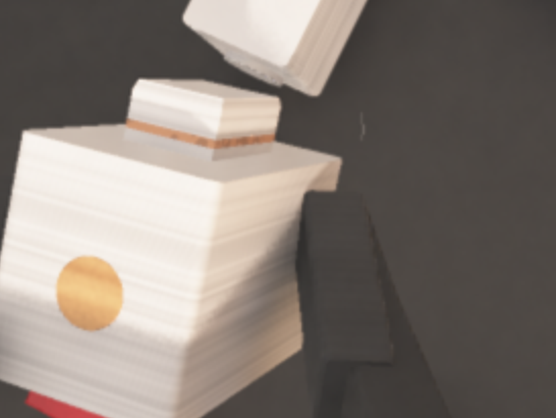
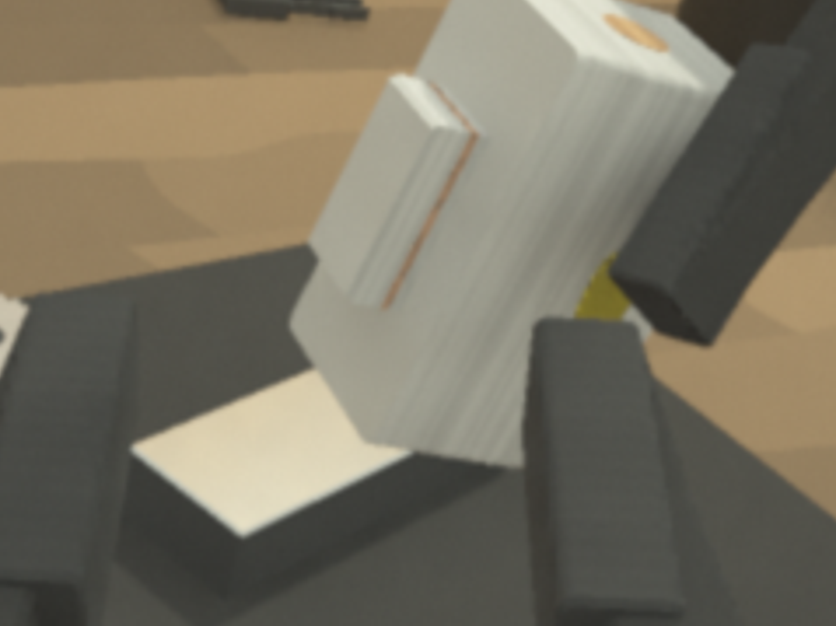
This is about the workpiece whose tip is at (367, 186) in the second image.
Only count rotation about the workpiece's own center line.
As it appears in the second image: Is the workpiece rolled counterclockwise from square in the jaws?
No

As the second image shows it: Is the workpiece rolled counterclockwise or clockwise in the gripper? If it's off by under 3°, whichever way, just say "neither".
Clockwise

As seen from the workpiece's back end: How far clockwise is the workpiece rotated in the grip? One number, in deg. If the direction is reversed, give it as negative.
-23
